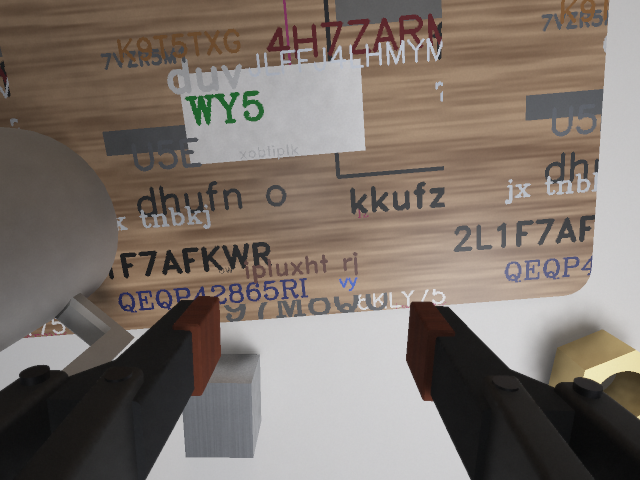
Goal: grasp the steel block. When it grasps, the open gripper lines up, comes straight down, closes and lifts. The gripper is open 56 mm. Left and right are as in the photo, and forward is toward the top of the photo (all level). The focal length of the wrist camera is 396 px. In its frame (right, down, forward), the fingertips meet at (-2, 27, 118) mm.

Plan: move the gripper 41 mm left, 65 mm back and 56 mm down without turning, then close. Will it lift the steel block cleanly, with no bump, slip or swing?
Yes.
